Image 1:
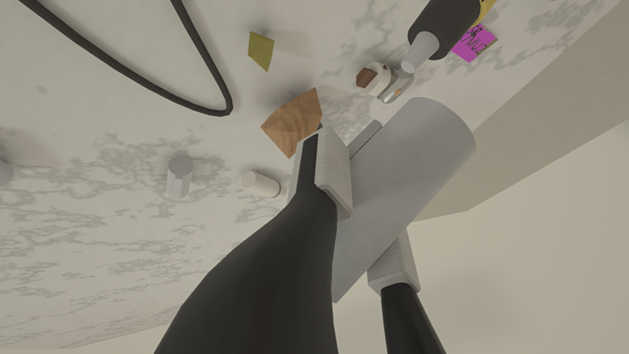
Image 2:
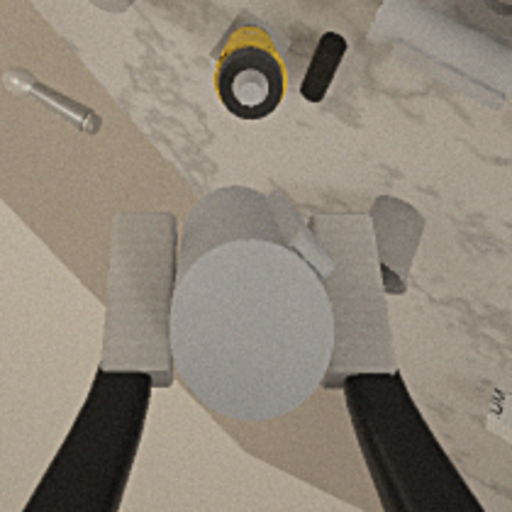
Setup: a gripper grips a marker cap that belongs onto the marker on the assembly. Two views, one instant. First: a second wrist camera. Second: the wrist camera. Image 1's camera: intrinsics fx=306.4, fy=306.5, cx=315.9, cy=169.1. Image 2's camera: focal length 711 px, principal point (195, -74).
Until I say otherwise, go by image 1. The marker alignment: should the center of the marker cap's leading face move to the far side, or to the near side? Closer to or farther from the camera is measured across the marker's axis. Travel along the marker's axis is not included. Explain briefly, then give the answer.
Leading end at (438, 127), marker at (407, 67)
Gap along the axis ≈ 19.9 mm
Pushed straight on, it lands at (483, 67)
Its miss has a component of 41.9 px to the near side
Scale that way ≈ 2.49 px/mm
Offset = 41.9 / 2.49 = 16.8 mm
Final answer: Far side
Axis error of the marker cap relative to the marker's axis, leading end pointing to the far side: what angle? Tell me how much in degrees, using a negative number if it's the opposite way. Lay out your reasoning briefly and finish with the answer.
Leading end at (438, 127)
30 mm back along its center line: (350, 221)
If it were straight, that would be at (363, 231)
The difference has a component of 1.1 px to the far side
At about 0.68 px/mm, that's 1.1 / 0.68 = 1.6 mm
Its rear end leans asin(1.6 / 30) = 3° that way, so its leading end points to the near side
Final answer: -3
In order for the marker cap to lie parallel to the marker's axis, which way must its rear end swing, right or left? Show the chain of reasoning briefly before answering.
Leading end at (438, 127)
30 mm back along its center line: (350, 221)
If it were straight, that would be at (363, 231)
The difference has a component of 16.1 px left
At about 4.67 px/mm, that's 16.1 / 4.67 = 3.4 mm
Its rear end leans asin(3.4 / 30) = 7° that way, so its leading end points right
Final answer: Right
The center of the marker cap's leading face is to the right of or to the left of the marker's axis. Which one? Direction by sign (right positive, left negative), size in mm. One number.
16.1
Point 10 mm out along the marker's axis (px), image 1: (388, 91)
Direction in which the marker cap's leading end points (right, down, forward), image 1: [0.70, -0.70, 0.11]
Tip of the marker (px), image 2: (250, 93)
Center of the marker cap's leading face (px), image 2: (235, 242)
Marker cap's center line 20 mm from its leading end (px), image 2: (241, 272)
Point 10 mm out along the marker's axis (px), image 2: (250, 100)
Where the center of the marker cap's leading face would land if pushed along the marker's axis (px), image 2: (237, 209)
